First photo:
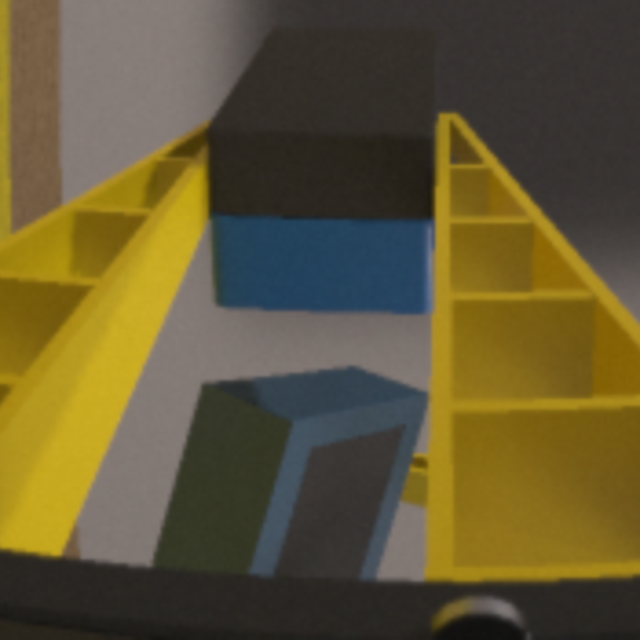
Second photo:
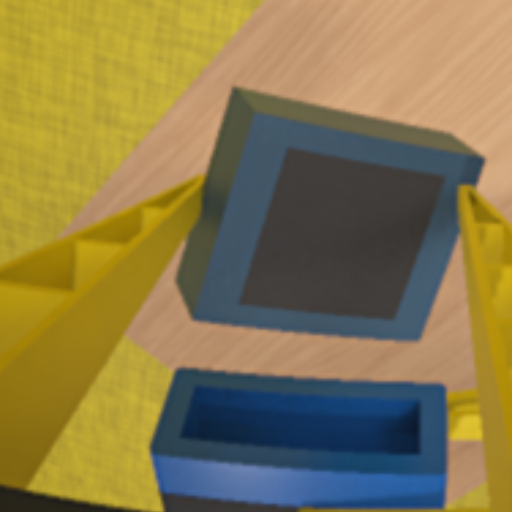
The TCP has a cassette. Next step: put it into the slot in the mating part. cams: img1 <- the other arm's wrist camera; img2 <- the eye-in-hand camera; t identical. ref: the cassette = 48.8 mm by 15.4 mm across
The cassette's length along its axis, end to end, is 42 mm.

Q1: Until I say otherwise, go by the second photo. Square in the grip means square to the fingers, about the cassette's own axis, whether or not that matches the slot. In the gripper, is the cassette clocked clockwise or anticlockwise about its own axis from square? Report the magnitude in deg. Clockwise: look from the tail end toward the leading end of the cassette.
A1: 27° anticlockwise
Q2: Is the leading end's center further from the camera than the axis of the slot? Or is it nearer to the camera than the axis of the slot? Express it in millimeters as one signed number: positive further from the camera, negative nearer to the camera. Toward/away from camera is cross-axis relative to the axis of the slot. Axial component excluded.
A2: +3.0
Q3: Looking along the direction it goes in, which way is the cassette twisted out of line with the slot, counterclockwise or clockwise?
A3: It's twisted 25° counterclockwise out of line.
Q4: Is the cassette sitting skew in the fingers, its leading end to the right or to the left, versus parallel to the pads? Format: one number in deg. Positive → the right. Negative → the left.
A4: -17
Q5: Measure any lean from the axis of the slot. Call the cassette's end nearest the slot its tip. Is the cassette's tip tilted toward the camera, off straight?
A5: Yes.
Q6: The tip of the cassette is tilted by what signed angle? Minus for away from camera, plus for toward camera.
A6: +13°
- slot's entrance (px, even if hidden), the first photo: (342, 225)
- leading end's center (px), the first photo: (327, 389)
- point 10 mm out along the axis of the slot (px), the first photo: (344, 285)
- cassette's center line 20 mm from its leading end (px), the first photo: (294, 502)
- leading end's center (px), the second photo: (298, 315)
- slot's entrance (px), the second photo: (302, 421)
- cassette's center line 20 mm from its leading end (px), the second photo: (327, 228)
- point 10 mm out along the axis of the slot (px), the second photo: (300, 389)
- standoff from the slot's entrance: 28.5 mm
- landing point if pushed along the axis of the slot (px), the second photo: (304, 411)
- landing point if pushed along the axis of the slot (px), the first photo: (322, 225)
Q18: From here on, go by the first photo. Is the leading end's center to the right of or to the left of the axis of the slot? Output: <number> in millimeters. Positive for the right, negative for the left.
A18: -3.0
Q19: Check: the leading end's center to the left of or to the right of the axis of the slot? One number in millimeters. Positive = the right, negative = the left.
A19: -3.0
